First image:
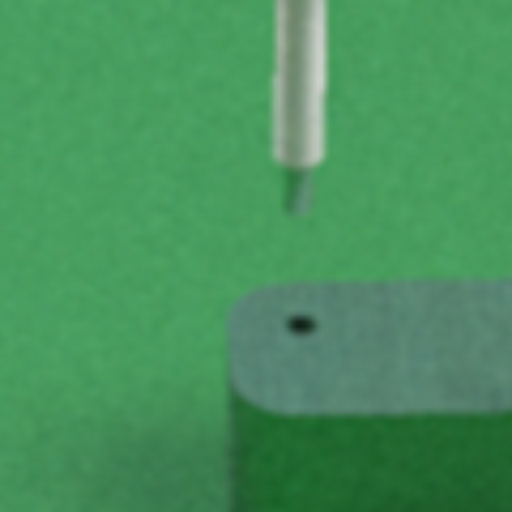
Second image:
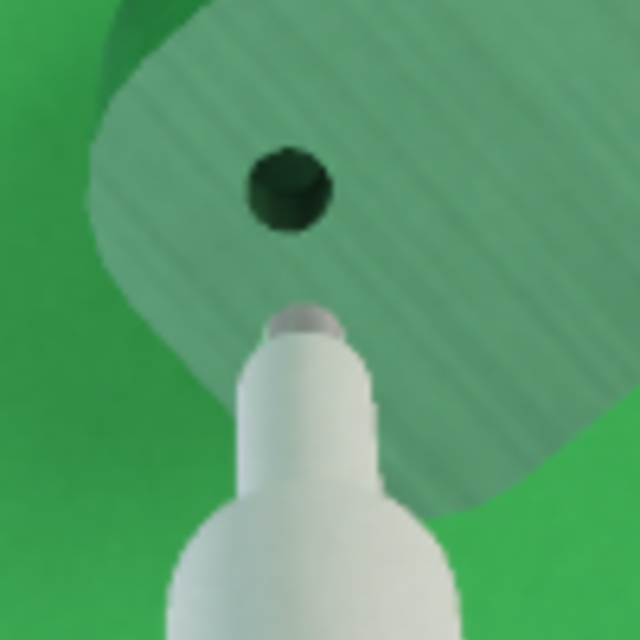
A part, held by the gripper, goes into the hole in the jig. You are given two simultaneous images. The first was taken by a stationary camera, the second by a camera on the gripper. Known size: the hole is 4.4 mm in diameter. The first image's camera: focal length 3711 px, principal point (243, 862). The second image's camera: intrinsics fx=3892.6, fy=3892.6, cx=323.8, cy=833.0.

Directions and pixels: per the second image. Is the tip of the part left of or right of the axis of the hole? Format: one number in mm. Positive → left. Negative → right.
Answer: -0.3
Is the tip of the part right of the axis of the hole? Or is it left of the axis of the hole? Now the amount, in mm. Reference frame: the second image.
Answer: right, 0.3 mm
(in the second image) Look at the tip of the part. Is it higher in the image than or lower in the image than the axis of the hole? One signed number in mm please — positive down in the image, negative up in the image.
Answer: 2.0
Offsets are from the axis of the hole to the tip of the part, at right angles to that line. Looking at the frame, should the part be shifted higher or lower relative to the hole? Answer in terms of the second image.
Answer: Higher
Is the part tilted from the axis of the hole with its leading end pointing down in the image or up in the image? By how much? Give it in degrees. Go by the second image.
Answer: 0°
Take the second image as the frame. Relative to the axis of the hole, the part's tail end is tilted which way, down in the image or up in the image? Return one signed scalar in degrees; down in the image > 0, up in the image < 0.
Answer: 0
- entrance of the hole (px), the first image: (301, 325)
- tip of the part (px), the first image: (297, 208)
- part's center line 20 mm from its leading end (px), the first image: (299, 73)
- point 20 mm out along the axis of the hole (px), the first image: (305, 198)
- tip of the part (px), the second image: (302, 342)
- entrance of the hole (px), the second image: (288, 190)
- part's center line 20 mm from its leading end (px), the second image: (307, 484)
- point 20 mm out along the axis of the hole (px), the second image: (296, 302)
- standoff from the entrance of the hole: 19.7 mm
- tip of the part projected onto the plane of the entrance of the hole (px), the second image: (294, 228)
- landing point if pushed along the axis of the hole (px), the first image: (294, 332)
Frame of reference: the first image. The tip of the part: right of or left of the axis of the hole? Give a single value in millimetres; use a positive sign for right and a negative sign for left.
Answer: -0.9
